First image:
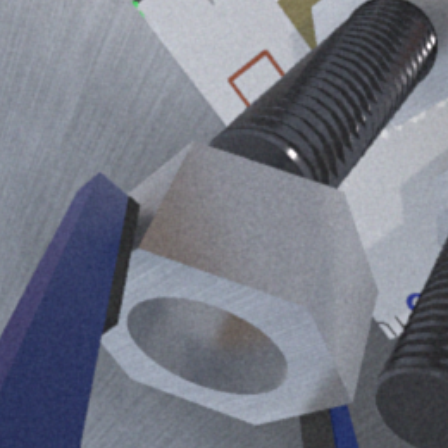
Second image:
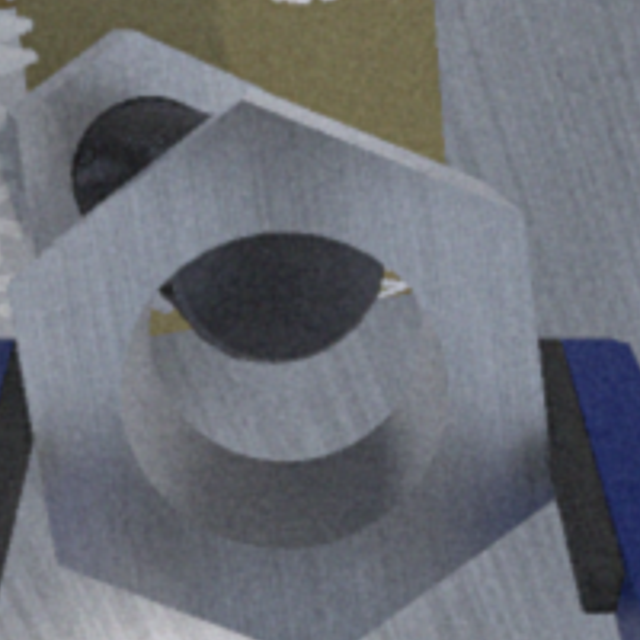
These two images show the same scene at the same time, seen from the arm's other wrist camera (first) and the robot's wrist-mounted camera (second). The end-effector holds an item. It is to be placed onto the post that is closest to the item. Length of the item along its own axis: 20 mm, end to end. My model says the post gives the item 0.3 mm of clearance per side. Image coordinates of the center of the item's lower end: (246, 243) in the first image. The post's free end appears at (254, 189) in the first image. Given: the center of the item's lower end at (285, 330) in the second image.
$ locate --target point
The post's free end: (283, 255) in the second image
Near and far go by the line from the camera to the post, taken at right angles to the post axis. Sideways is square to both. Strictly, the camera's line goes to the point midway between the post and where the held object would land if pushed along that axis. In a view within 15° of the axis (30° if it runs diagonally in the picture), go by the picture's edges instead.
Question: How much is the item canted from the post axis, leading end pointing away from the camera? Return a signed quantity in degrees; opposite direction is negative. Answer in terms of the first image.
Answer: -5.7
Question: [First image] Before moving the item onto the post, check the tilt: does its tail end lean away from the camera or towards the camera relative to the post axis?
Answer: Away
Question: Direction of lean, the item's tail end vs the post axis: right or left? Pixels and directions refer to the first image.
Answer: Right
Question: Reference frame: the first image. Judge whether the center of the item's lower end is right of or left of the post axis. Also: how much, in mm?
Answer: Right, 5.2 mm
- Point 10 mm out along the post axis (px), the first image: (227, 218)
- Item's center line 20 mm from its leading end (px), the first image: (206, 347)
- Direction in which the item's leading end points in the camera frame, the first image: [0.31, -0.75, 0.59]
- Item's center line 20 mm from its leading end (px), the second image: (284, 392)
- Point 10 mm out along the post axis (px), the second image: (312, 273)
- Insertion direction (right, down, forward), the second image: [-0.28, -0.17, 0.94]
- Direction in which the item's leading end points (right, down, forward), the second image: [0.00, -0.17, 0.98]
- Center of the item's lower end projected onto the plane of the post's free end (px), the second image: (245, 299)
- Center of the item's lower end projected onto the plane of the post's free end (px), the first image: (284, 200)
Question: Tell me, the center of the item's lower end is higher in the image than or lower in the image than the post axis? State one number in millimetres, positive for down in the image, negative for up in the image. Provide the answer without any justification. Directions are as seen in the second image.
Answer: 4.4
